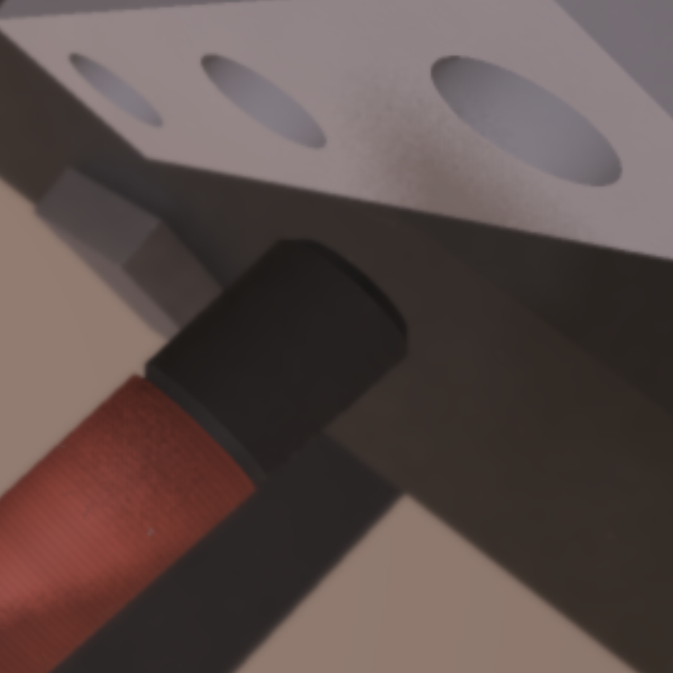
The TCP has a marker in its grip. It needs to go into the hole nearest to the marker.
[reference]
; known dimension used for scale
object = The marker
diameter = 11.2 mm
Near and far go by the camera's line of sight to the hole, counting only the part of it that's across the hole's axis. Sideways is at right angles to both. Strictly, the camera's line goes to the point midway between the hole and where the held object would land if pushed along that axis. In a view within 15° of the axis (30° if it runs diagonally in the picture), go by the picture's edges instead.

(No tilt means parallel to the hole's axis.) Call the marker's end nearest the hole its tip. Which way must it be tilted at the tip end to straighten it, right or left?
left
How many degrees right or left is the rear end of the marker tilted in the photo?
6° left.
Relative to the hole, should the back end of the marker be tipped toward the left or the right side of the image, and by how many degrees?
Toward the right side, 6 degrees
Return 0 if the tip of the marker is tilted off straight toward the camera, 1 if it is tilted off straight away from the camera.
1
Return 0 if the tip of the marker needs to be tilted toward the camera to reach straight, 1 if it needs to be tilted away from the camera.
0
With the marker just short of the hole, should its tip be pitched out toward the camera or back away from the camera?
Out toward the camera
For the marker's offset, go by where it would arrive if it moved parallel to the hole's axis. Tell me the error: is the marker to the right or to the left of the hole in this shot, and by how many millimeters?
To the left, 0.9 millimeters
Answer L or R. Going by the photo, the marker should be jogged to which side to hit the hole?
R
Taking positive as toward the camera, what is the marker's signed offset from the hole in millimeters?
-5.6 mm
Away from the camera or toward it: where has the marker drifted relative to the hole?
Away from it
